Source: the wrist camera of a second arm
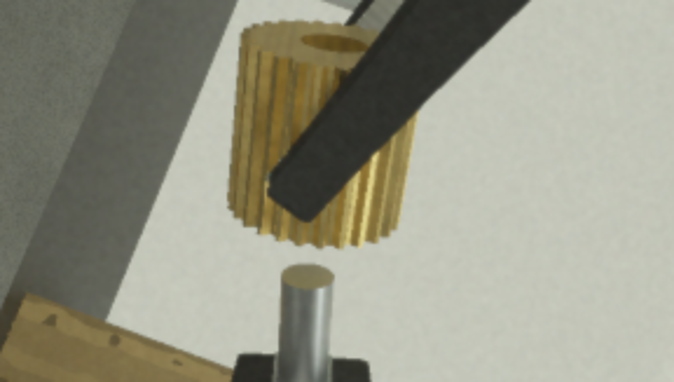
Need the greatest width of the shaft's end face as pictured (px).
53
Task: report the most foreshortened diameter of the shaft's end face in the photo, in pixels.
26
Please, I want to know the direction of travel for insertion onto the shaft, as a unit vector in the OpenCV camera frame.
[-0.06, 0.90, 0.43]
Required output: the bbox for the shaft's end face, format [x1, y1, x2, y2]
[281, 263, 334, 289]
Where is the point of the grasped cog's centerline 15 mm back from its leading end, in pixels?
[327, 99]
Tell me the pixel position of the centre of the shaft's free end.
[307, 275]
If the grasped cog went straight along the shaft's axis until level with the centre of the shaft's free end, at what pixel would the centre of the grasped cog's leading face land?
[310, 260]
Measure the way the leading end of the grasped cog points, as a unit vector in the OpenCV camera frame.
[-0.12, 0.89, 0.43]
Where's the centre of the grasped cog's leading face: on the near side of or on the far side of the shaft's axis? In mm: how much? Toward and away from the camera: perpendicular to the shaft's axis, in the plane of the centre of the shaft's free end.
4.2 mm to the far side
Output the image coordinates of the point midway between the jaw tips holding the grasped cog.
[290, 161]
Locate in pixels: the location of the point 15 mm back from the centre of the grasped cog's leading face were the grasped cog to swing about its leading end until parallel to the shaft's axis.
[320, 98]
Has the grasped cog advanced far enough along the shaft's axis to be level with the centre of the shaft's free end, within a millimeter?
No
